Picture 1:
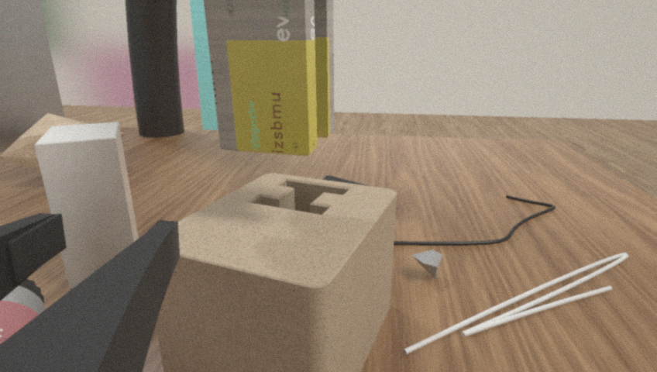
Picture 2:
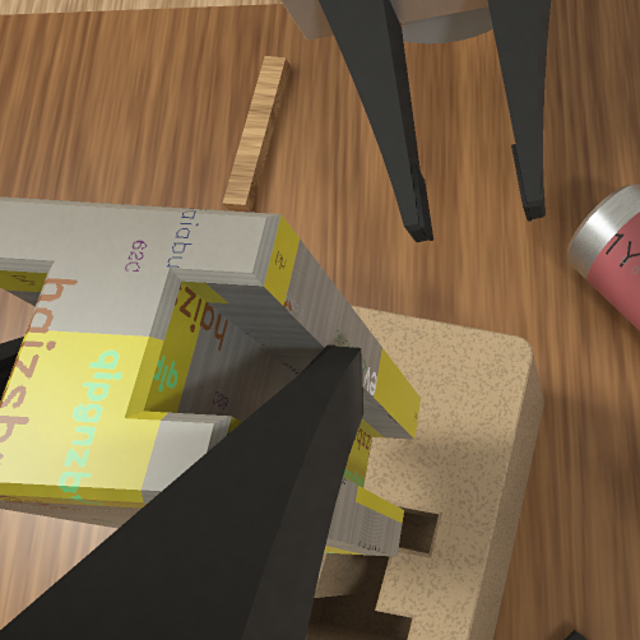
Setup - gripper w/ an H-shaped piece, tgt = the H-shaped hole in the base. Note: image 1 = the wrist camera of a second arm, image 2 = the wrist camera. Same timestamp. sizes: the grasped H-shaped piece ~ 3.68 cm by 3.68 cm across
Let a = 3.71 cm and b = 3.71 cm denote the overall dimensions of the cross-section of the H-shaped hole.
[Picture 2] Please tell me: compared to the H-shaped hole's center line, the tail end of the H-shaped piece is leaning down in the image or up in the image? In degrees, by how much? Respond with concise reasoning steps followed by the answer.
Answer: Tip at (332, 470)
50 mm back along its center line: (248, 424)
If it were straight, that would be at (244, 436)
The difference has a component of 12.2 px up in the image
At about 5.92 px/mm, that's 12.2 / 5.92 = 2.1 mm
Its tail end leans asin(2.1 / 50) = 2° that way, so its tip points down in the image
=> 2° up
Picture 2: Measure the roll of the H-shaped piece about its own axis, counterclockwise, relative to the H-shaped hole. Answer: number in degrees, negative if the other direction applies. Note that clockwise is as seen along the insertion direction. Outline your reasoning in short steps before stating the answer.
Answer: Across its tip, its midline runs from (318, 547) to (346, 399)
Matched to the H-shaped hole, that would run from (308, 545) to (355, 400)
So it's rolled about 7° counterclockwise
=> +7
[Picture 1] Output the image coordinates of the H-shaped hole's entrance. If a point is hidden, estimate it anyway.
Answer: (301, 194)
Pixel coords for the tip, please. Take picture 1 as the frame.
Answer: (281, 141)
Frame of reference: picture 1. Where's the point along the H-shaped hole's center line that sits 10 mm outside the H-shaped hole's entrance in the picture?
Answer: (301, 175)
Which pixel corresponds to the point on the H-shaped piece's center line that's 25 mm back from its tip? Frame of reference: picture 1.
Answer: (277, 80)
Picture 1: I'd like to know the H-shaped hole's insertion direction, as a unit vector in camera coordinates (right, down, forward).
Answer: [0.00, 0.94, 0.34]
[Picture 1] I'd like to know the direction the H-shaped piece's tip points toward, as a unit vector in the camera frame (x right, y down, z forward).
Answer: [0.01, 0.93, 0.38]
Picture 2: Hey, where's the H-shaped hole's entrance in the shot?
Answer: (352, 572)
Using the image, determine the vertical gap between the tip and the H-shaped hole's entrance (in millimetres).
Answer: 32.2
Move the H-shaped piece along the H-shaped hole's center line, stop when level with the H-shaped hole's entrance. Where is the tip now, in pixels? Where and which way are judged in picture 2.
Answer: (368, 484)
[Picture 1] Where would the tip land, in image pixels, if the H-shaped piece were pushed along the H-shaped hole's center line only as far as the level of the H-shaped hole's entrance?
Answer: (283, 211)
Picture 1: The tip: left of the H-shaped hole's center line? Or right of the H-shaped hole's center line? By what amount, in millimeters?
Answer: 8.6 mm left
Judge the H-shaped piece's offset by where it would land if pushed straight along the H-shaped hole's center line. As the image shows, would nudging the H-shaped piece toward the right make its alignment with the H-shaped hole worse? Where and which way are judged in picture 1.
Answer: No
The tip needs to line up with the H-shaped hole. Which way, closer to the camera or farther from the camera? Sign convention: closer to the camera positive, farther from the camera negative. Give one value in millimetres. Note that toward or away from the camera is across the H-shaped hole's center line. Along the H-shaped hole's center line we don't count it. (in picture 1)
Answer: -21.0
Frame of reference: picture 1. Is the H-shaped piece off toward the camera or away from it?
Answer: toward
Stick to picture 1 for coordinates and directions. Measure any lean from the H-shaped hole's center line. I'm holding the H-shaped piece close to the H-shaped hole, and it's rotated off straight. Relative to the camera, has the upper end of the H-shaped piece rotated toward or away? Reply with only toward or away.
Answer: toward
